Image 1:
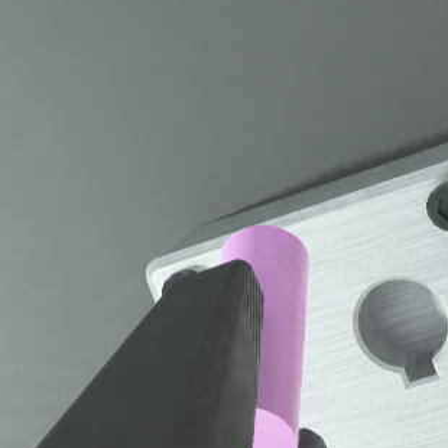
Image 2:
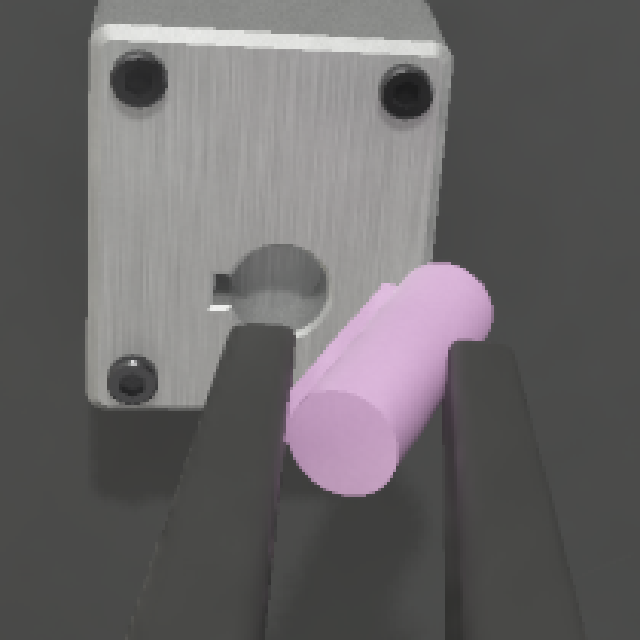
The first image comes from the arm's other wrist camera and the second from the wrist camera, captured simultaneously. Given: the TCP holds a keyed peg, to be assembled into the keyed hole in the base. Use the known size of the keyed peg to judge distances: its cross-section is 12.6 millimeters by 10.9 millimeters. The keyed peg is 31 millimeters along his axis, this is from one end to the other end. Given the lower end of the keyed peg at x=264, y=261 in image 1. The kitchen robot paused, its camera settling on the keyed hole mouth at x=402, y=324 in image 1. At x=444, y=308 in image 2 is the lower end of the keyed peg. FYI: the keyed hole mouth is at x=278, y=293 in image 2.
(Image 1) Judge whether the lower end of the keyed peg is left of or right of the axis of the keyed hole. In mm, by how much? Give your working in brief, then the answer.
Leading end at x=264, y=261, keyed hole at x=402, y=324
Gap along the axis ≈ 19.3 mm
Pushed straight in, it lands at x=300, y=226
Its miss has a component of 102.6 px left
Scale that way ≈ 7.47 px/mm
Offset = 102.6 / 7.47 = 13.7 mm
Final answer: 13.7 mm left

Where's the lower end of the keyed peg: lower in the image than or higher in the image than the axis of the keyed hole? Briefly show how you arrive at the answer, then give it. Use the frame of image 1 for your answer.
Leading end at x=264, y=261, keyed hole at x=402, y=324
Gap along the axis ≈ 19.3 mm
Pushed straight in, it lands at x=300, y=226
Its miss has a component of 91.7 px up in the image
Scale that way ≈ 7.38 px/mm
Offset = 91.7 / 7.38 = 12.4 mm
Final answer: higher

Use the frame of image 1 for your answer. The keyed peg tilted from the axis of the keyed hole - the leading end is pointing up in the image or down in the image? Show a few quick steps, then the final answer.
Leading end at x=264, y=261
10 mm back along its center line: x=259, y=315
If it were straight, that would be at x=243, y=281
The difference has a component of 34.7 px down in the image
At about 8.42 px/mm, that's 34.7 / 8.42 = 4.1 mm
Its rear end leans asin(4.1 / 10) = 24° that way, so its leading end points up in the image
Final answer: up

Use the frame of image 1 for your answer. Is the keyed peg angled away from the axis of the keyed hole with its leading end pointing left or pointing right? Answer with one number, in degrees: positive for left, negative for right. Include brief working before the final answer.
Leading end at x=264, y=261
10 mm back along its center line: x=259, y=315
If it were straight, that would be at x=243, y=281
The difference has a component of 13.8 px right
At about 8.4 px/mm, that's 13.8 / 8.4 = 1.6 mm
Its rear end leans asin(1.6 / 10) = 9° that way, so its leading end points left
Final answer: 9

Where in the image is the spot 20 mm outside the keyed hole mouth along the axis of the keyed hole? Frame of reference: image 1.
x=374, y=371

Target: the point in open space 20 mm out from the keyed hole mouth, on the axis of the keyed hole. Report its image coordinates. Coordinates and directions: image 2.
x=288, y=375

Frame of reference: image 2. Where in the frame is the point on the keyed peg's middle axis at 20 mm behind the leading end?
x=382, y=391

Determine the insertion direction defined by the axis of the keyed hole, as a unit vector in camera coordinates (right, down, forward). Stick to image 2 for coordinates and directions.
[-0.15, -0.42, 0.89]

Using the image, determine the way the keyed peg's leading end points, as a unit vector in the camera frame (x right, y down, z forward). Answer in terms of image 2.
[0.30, -0.37, 0.88]

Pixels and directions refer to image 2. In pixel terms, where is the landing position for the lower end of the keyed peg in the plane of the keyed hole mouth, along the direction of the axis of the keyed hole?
x=421, y=235
